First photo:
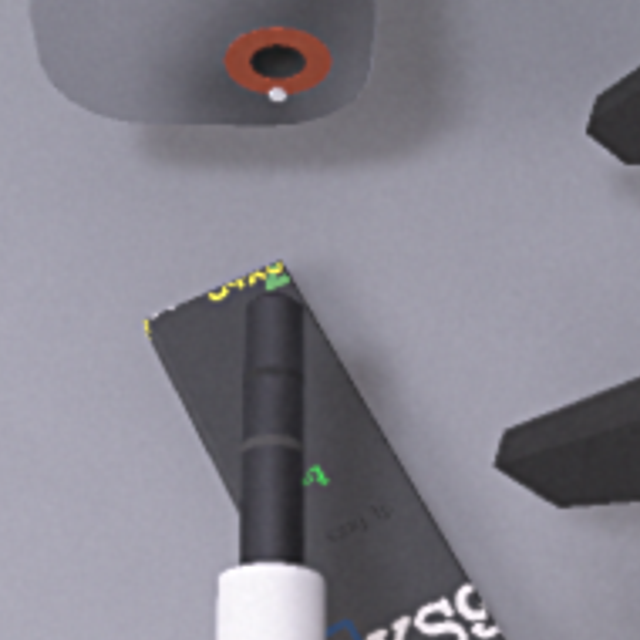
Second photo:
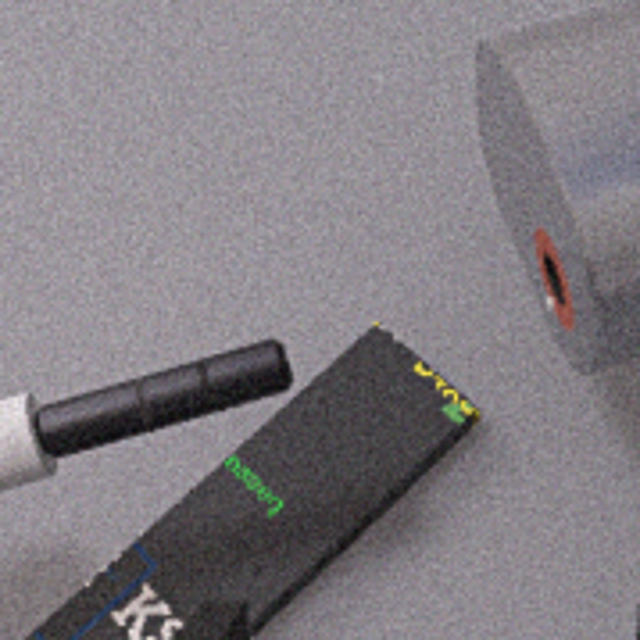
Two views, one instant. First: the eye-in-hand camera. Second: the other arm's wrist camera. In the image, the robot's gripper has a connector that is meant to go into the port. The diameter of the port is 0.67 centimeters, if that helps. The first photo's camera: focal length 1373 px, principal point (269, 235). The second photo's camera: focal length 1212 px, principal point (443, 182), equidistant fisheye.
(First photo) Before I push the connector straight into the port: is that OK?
Yes. It's lined up and straight, so slide it straight in.
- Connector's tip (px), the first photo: (274, 301)
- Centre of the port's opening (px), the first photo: (278, 62)
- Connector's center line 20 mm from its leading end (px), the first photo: (272, 480)
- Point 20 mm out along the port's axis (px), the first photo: (275, 205)
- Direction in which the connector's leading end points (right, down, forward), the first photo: [0.01, -0.86, 0.51]
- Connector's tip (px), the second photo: (288, 362)
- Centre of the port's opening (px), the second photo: (554, 279)
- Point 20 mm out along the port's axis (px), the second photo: (389, 330)
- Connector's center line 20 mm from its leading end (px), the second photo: (122, 411)
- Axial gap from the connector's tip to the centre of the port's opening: 32.1 mm
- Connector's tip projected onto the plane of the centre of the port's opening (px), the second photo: (554, 280)
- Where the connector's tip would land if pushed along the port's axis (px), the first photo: (278, 62)
